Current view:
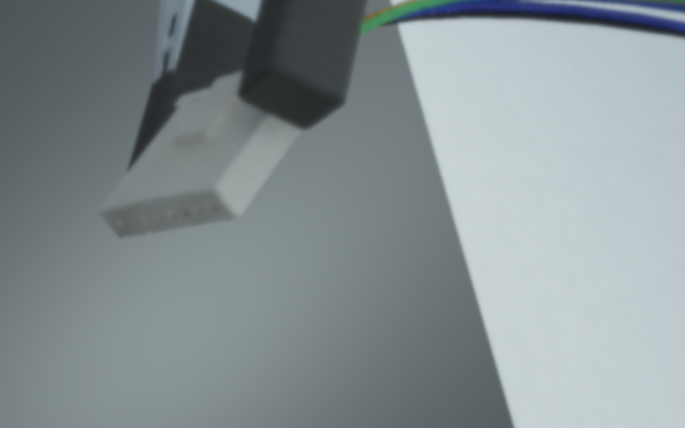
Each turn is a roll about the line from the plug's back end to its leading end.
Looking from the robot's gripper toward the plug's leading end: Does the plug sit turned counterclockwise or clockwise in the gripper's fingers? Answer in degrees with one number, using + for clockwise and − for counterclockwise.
-16
